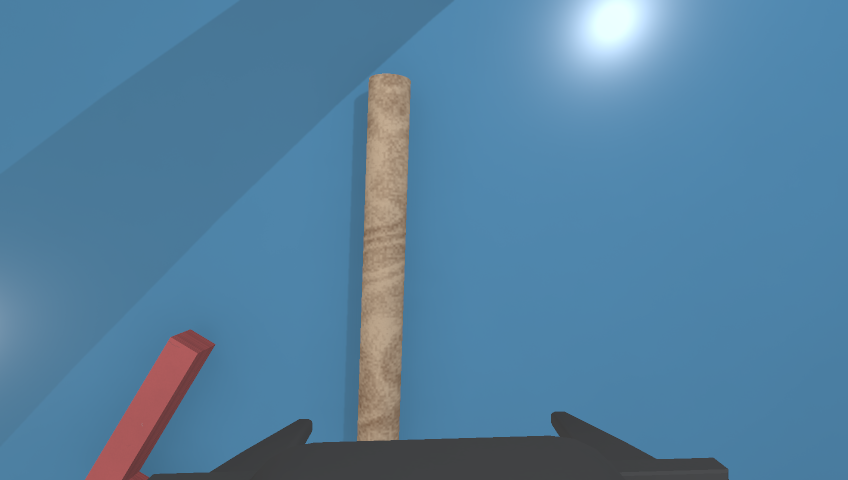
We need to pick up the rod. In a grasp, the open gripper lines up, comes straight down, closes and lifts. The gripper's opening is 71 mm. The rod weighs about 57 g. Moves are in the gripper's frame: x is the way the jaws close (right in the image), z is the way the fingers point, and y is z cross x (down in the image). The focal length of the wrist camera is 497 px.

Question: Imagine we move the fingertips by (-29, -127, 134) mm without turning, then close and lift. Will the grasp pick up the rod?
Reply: Yes

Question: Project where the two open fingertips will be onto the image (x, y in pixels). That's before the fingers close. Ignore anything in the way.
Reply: (308, 113) and (433, 109)
